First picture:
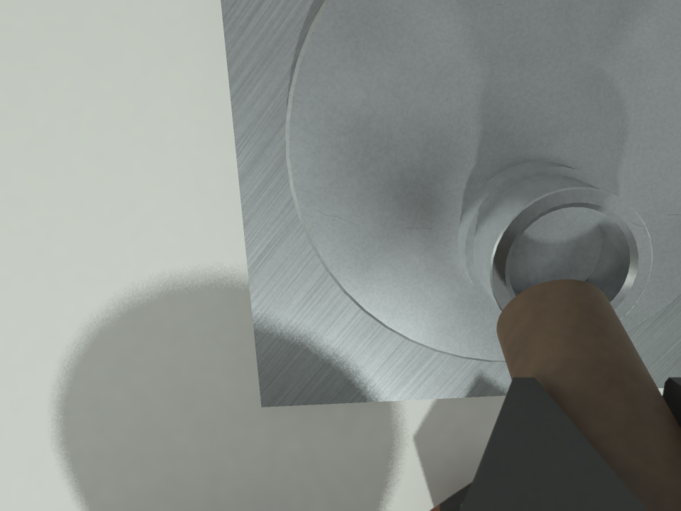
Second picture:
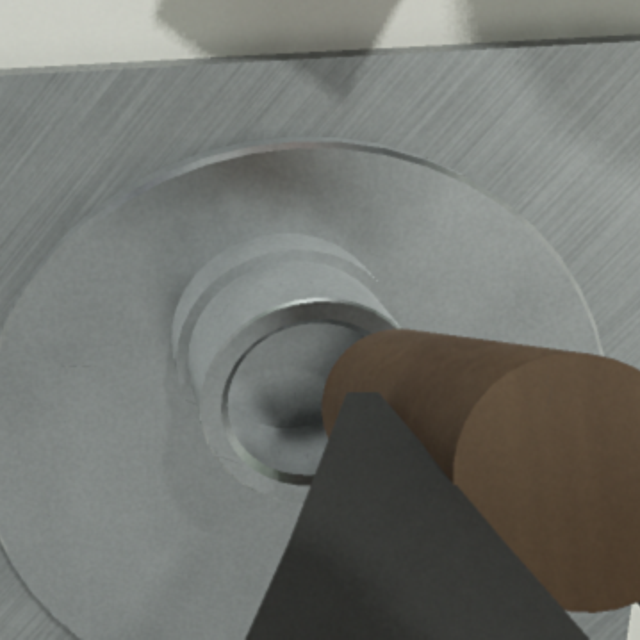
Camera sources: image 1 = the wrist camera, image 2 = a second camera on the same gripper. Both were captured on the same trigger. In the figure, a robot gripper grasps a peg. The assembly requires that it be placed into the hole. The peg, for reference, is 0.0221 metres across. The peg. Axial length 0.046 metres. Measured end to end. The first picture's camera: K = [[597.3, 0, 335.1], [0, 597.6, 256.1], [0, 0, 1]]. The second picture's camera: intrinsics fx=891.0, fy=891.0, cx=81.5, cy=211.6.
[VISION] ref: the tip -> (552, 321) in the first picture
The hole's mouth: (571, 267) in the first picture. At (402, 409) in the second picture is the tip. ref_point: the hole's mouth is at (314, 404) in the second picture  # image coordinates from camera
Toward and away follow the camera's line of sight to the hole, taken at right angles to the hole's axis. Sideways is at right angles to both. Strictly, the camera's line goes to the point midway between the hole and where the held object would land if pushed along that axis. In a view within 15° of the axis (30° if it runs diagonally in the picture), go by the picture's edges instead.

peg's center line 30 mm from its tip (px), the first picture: (609, 453)
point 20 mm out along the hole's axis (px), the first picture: (612, 300)
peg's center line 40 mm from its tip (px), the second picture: (548, 468)
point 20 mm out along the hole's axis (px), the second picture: (351, 478)
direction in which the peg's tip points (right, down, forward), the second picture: [0.02, 0.08, 1.00]
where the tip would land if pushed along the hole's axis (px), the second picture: (371, 364)
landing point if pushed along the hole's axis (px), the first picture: (530, 297)

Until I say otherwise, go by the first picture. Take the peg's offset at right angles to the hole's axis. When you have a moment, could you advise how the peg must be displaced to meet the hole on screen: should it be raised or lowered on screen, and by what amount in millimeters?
Raised, 6.9 mm

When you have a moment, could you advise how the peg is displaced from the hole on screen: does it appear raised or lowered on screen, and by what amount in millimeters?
Lowered, 6.9 mm

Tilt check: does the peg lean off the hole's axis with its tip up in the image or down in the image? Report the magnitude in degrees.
up, 21°

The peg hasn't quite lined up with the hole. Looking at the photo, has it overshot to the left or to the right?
It has overshot to the left.

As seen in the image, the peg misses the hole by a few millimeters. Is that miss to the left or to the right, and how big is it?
To the left, 8.2 mm

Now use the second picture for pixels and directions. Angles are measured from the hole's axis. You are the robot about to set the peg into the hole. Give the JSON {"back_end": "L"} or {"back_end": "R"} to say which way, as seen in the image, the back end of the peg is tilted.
{"back_end": "R"}
